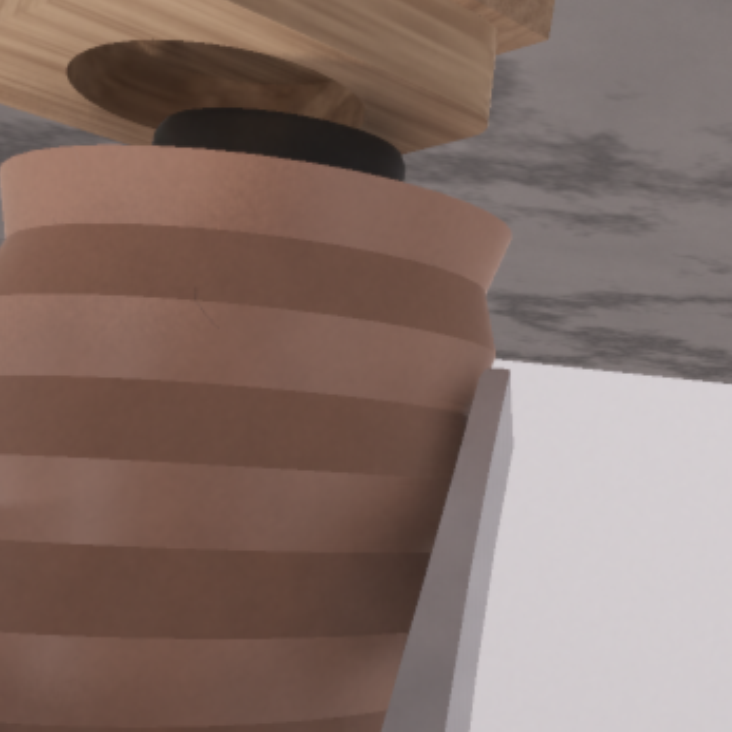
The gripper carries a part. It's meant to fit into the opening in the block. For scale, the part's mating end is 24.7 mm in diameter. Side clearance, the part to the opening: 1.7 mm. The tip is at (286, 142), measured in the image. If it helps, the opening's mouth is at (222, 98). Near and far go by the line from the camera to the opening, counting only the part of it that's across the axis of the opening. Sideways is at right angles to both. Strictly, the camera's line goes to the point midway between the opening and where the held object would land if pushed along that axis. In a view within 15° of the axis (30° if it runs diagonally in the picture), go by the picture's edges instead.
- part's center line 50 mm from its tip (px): (186, 657)
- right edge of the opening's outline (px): (365, 121)
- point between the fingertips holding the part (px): (250, 395)
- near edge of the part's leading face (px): (294, 113)
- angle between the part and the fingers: 43 degrees
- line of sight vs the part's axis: 76 degrees
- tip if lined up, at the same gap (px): (217, 124)
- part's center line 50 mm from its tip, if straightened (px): (194, 660)
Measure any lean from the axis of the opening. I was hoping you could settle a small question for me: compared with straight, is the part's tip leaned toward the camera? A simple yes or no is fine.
Yes
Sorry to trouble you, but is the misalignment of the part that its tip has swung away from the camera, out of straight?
No
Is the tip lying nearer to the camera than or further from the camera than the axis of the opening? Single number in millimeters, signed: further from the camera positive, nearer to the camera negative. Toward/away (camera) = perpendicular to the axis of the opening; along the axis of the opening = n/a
2
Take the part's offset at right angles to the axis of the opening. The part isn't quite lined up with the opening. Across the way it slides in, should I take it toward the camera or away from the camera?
toward
